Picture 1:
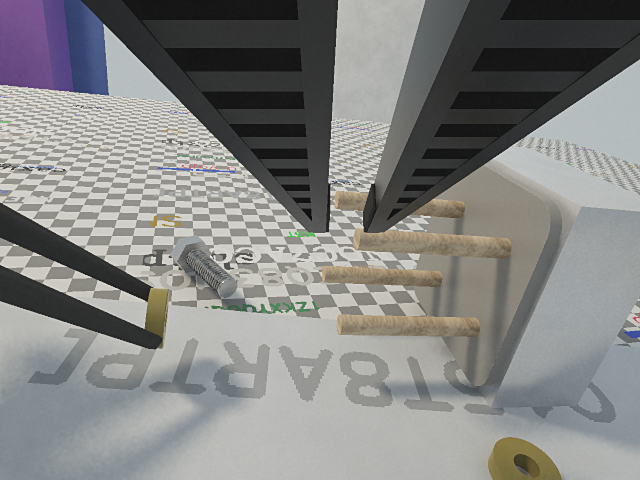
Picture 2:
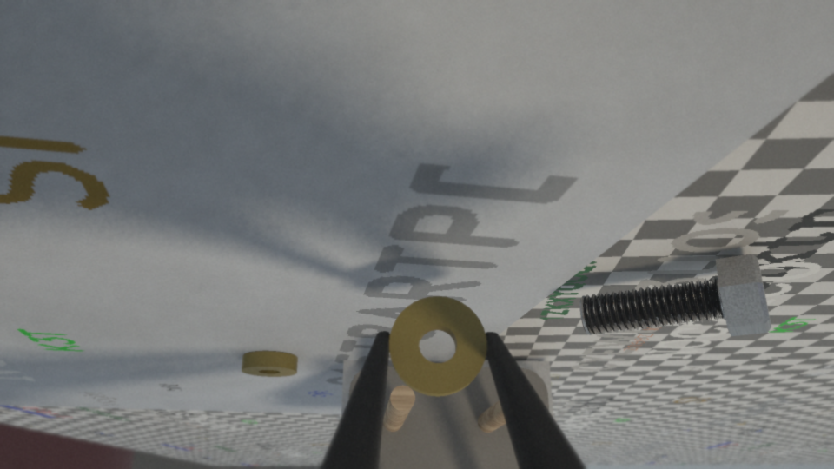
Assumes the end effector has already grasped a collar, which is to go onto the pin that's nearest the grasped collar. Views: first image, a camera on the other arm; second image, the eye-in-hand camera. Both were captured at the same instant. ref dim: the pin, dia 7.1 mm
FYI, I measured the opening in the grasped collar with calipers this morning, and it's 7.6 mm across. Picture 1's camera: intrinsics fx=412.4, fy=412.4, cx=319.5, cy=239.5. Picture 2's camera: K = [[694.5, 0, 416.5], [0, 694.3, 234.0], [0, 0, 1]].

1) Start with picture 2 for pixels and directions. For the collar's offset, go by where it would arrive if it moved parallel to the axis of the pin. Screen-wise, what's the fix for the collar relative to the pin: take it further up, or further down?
Take it further down on the screen.
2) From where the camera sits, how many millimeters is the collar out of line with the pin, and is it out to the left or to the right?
3.2 mm, to the right
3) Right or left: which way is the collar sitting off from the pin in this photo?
right
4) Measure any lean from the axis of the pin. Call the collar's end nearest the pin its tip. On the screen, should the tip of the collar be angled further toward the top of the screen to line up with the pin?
No
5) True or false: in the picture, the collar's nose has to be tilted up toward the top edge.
False
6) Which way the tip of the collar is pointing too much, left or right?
It points too much to the right.
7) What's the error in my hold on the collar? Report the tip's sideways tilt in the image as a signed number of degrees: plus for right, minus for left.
4°
